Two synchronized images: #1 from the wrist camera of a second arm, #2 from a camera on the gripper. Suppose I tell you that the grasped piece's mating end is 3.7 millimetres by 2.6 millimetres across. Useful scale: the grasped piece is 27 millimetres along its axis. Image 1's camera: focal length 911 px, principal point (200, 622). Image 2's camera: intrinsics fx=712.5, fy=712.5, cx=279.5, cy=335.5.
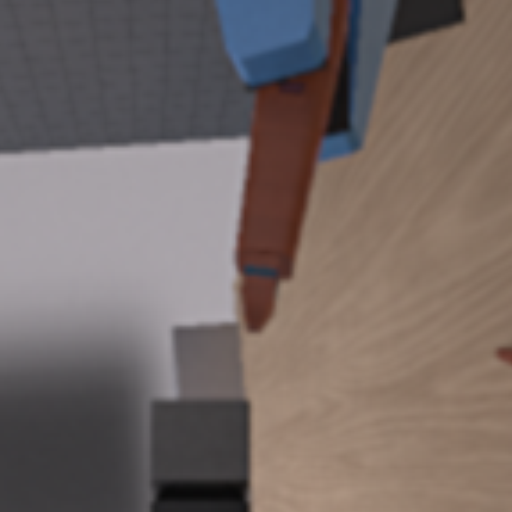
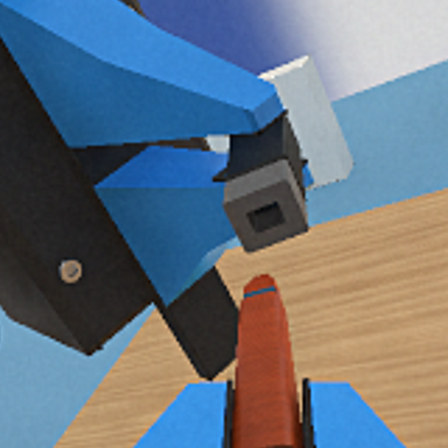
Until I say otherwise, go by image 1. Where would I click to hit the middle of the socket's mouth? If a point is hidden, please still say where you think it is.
(200, 419)
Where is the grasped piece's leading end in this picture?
(252, 329)
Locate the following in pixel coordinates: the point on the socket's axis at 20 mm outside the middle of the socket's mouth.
(200, 188)
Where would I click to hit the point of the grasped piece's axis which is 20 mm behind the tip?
(294, 93)
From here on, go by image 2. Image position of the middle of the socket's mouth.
(266, 218)
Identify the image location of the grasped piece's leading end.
(262, 278)
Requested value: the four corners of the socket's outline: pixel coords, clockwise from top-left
(245, 213), (277, 201), (286, 222), (255, 234)
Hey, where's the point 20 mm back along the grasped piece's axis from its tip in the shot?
(267, 410)
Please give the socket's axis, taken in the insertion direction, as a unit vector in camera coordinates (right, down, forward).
[-0.02, -0.59, 0.81]
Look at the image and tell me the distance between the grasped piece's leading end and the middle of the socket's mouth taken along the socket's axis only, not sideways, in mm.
6.5 mm
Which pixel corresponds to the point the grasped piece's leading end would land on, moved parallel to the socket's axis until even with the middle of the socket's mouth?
(262, 251)
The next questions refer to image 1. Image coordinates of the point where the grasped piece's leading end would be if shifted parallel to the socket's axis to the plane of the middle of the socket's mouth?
(253, 408)
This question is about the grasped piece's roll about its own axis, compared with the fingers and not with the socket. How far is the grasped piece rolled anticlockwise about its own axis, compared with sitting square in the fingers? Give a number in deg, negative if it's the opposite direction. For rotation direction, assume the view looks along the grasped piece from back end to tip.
18
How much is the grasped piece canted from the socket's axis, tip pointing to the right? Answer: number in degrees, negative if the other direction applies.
-10
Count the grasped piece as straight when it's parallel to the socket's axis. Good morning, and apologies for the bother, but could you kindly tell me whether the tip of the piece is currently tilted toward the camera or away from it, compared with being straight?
Away
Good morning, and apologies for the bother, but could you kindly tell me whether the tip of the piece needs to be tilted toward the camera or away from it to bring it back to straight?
Toward
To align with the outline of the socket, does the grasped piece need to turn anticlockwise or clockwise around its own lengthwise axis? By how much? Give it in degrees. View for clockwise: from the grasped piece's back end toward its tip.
Anticlockwise, 5°
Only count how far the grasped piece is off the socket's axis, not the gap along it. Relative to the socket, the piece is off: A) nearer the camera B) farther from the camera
A
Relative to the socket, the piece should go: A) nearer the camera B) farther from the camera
B
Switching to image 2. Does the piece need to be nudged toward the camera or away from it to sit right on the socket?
Toward it
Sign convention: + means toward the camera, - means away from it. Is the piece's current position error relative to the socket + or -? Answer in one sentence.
The error is -.
